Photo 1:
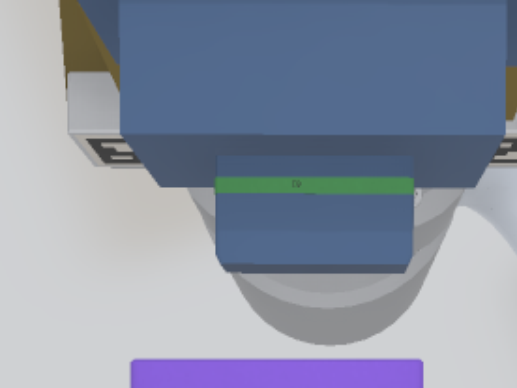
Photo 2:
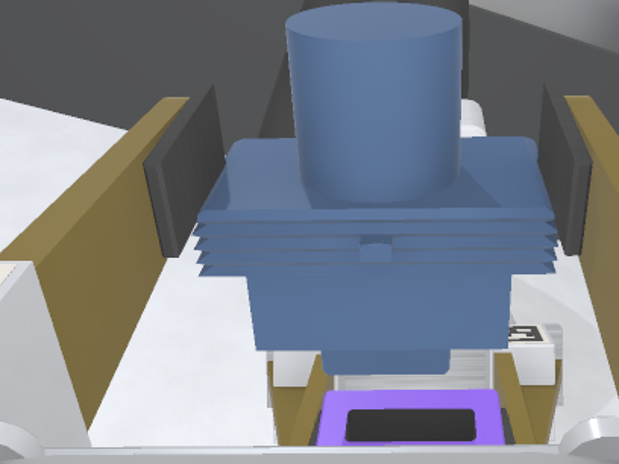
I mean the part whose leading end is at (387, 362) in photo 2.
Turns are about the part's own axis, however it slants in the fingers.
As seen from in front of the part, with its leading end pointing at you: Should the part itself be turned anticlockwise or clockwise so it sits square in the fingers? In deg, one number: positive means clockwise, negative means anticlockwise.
0
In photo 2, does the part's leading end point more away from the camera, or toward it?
away
